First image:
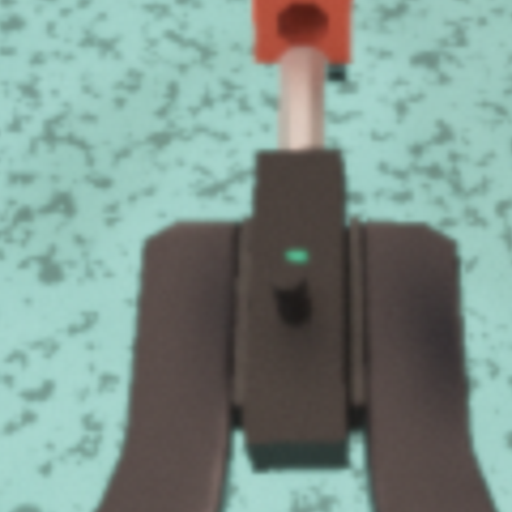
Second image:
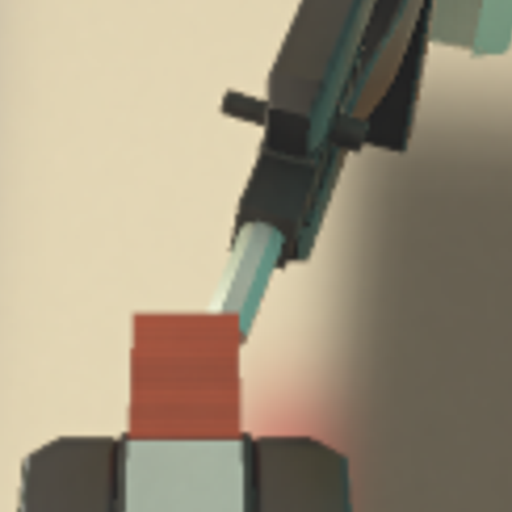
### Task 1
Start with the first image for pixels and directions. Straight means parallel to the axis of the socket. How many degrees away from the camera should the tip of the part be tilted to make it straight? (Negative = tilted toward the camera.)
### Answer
19°
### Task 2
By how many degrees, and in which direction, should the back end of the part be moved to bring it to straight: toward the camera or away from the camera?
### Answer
19°, toward the camera
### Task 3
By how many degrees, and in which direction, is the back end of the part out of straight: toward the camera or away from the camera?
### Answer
19°, away from the camera
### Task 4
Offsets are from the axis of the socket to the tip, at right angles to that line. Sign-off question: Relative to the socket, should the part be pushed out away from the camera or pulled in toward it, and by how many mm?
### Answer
In toward the camera, 3.1 mm
